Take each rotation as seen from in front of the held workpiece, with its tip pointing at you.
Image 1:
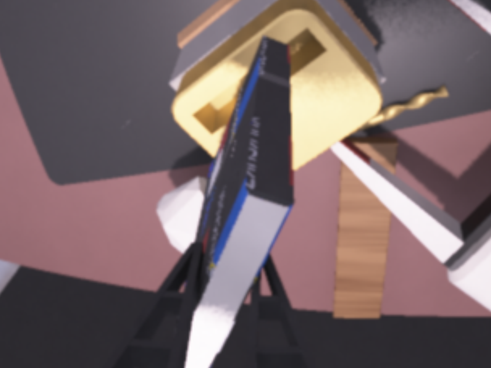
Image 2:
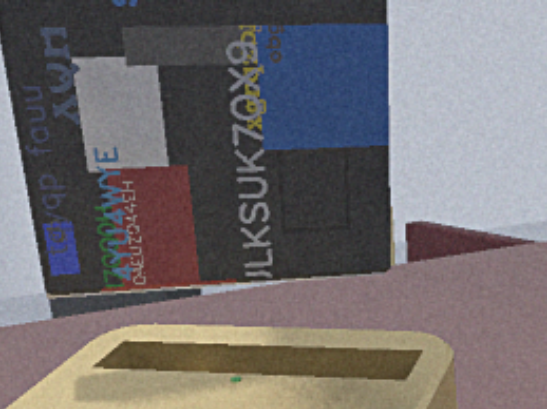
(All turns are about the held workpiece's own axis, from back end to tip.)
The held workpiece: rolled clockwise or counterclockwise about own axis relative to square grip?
Counterclockwise
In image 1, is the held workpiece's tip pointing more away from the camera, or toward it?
Away
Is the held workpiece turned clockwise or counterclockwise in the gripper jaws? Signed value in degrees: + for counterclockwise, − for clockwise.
+21
